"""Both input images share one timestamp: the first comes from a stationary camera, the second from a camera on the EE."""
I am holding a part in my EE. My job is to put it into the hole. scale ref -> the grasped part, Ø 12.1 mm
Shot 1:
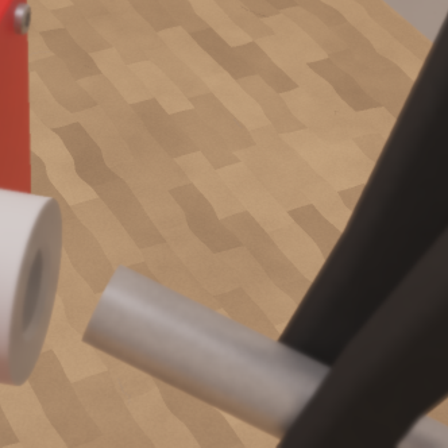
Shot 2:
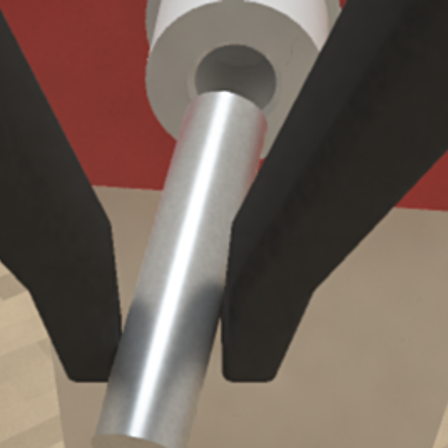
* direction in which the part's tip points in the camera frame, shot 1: [-0.90, -0.44, 0.02]
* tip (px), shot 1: [101, 302]
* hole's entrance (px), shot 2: [235, 86]
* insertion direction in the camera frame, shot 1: [-0.98, -0.16, 0.08]
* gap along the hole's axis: 10 mm
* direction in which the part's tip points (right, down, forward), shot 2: [0.23, -0.91, 0.33]
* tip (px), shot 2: [226, 121]
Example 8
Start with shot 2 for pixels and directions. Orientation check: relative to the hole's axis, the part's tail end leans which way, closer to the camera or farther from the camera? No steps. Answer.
farther
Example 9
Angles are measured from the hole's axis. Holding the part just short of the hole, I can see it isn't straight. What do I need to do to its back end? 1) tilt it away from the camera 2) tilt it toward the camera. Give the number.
2
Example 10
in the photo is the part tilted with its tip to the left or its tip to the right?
right
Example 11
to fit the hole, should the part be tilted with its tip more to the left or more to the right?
left
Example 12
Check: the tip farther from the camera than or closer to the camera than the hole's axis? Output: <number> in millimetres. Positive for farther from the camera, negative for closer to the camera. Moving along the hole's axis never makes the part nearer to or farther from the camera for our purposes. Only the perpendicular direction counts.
0
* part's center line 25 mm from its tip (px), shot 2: [186, 268]
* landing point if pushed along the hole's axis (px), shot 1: [35, 291]
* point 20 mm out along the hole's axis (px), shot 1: [173, 314]
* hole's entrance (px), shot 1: [36, 291]
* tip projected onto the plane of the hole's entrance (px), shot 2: [231, 82]
